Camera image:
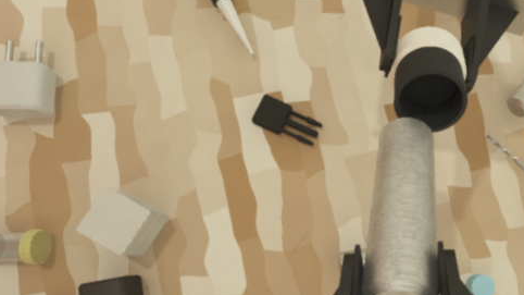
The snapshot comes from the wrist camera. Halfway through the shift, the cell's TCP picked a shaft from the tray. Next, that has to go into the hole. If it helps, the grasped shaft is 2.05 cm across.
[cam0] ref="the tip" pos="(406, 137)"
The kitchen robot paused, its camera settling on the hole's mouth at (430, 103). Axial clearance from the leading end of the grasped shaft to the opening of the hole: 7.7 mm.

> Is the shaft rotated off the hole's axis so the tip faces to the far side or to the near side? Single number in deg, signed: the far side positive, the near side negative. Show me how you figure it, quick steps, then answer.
Tip at (406, 137)
50 mm back along its center line: (402, 239)
If it were straight, that would be at (407, 241)
The difference has a component of 2.3 px to the near side
At about 2.18 px/mm, that's 2.3 / 2.18 = 1.1 mm
Its back end leans asin(1.1 / 50) = 1° that way, so its tip points to the far side
So: 1

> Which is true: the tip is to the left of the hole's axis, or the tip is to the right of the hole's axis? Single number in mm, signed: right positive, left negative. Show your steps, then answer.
Tip at (406, 137), hole at (430, 103)
Gap along the axis ≈ 7.7 mm
Pushed straight in, it lands at (406, 125)
Its miss has a component of 25.2 px left
Scale that way ≈ 2.65 px/mm
Offset = 25.2 / 2.65 = 9.5 mm
So: -9.5

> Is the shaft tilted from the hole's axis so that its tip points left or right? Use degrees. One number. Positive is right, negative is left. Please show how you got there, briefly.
Tip at (406, 137)
50 mm back along its center line: (402, 239)
If it were straight, that would be at (407, 241)
The difference has a component of 5.3 px left
At about 3.4 px/mm, that's 5.3 / 3.4 = 1.6 mm
Its back end leans asin(1.6 / 50) = 2° that way, so its tip points right
So: 2

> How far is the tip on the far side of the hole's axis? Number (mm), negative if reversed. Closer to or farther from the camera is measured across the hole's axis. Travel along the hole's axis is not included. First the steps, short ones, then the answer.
Tip at (406, 137), hole at (430, 103)
Gap along the axis ≈ 7.7 mm
Pushed straight in, it lands at (406, 125)
Its miss has a component of 20.8 px to the far side
Scale that way ≈ 2.2 px/mm
Offset = 20.8 / 2.2 = 9.5 mm
So: 9.5

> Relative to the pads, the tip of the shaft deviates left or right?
Right
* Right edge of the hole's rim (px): (463, 100)
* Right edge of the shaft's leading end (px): (428, 136)
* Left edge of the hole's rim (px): (398, 105)
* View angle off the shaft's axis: 36°
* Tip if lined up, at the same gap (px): (431, 115)
